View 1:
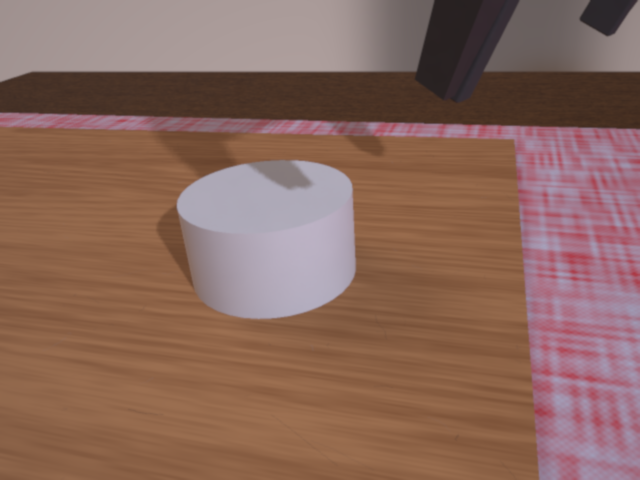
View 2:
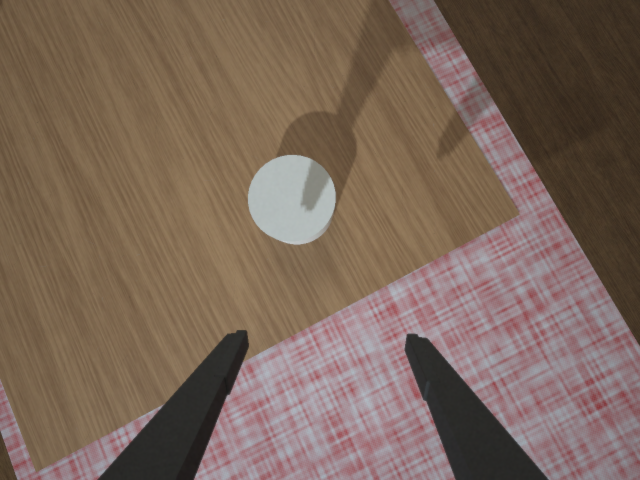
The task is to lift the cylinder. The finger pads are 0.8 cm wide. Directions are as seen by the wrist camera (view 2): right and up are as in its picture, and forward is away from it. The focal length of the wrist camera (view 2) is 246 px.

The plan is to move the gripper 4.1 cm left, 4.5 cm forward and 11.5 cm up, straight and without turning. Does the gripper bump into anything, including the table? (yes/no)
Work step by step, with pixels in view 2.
Path of the gripper's tip: [326, 340] to [262, 140]
Height above the table: 8.5 cm to 5.1 cm
Nothing is in the way.
Answer: no

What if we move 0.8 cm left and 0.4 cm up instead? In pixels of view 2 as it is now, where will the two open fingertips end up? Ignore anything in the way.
[231, 330] and [388, 333]

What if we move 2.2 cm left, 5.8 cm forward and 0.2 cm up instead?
[241, 303] and [346, 305]

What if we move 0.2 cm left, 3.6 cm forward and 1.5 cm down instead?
[262, 338] and [382, 341]
